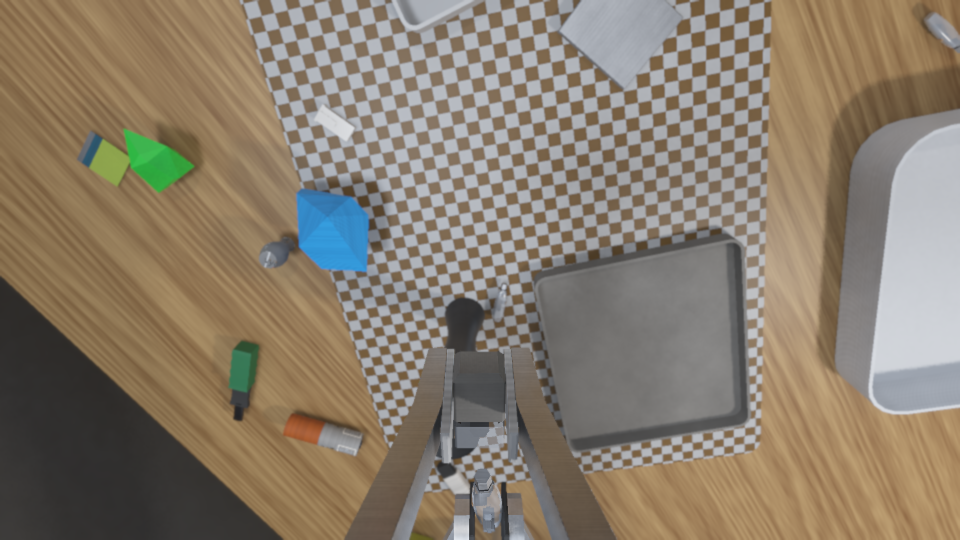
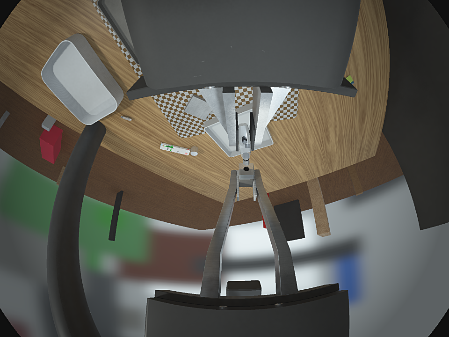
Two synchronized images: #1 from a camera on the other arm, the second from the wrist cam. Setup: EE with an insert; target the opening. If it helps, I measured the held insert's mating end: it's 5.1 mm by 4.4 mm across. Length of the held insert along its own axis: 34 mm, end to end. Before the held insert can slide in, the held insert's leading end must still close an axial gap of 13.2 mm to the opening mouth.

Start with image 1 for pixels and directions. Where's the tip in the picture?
(482, 475)
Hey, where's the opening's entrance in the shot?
(479, 430)
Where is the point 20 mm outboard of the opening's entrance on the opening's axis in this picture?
(479, 479)
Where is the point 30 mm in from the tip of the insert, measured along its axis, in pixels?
(489, 515)
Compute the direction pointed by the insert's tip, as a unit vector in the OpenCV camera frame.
[-0.09, -0.73, -0.68]
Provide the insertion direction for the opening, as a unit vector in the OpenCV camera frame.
[0.00, -0.90, -0.45]
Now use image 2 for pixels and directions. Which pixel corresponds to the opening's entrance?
(246, 168)
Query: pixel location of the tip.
(246, 163)
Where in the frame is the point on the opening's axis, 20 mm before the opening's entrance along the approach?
(247, 154)
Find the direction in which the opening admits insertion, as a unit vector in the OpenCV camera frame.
[0.07, 0.58, 0.81]
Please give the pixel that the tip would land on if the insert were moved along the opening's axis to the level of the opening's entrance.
(245, 172)
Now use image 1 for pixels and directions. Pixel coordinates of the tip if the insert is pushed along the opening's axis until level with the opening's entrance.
(482, 442)
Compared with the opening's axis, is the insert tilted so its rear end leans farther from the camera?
yes
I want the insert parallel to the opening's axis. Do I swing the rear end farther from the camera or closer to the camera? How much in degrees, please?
closer, 16°
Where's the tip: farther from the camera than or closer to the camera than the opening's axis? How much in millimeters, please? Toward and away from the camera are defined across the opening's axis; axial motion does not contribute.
closer, 4.3 mm
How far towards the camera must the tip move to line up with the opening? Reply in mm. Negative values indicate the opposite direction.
-4.3
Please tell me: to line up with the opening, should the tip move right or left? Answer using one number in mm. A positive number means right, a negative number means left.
-0.7
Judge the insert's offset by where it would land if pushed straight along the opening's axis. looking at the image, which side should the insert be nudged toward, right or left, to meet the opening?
left
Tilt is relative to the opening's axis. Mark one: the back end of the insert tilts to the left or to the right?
right
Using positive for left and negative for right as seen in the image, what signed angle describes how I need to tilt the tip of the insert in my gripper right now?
-5°
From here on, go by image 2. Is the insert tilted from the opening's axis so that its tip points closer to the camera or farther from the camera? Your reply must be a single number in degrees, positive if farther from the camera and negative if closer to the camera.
-16
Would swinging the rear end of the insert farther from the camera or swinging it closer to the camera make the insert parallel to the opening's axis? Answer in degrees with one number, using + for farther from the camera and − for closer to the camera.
-16
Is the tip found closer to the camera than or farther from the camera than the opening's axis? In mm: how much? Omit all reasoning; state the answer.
closer, 4.3 mm
